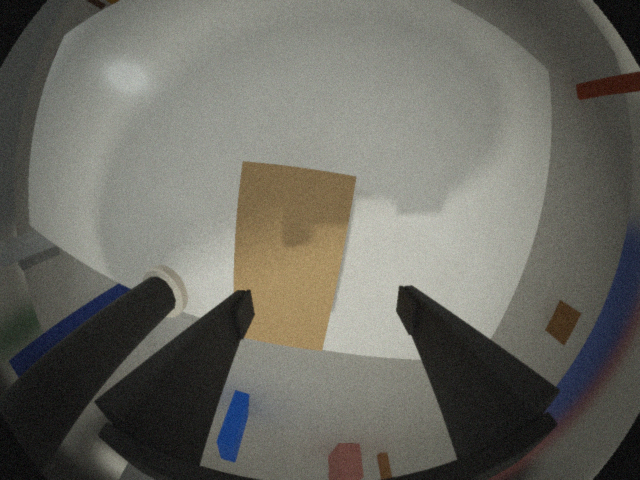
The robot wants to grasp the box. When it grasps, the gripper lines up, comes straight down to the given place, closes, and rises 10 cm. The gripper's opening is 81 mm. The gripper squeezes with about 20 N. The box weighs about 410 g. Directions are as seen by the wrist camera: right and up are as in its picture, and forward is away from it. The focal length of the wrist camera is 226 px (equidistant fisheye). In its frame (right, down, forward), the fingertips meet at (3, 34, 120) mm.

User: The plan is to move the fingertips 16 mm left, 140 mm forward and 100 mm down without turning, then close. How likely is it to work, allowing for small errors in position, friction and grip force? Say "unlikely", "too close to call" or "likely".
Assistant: unlikely

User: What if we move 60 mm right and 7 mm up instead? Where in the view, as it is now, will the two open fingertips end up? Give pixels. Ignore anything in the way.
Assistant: (360, 291) and (479, 280)

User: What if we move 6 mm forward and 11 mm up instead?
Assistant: (255, 280) and (394, 277)

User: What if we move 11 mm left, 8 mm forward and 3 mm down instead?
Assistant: (239, 302) and (374, 300)

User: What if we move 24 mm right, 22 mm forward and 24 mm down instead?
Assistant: (299, 328) and (416, 321)

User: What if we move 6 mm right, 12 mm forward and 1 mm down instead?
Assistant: (268, 299) and (400, 294)

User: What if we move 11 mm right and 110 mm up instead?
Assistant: (276, 116) and (407, 116)

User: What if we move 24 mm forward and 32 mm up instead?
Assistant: (262, 244) and (386, 241)

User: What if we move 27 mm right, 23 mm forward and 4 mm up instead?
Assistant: (302, 287) and (422, 281)
